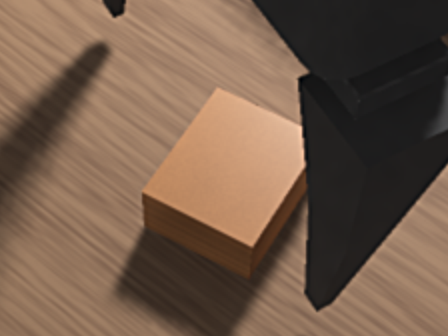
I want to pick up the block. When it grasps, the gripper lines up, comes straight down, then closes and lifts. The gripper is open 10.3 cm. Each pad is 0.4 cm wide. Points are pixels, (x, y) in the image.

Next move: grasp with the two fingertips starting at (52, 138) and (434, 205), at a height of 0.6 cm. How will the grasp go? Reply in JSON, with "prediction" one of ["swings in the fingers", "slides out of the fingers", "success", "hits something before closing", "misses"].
{"prediction": "success"}
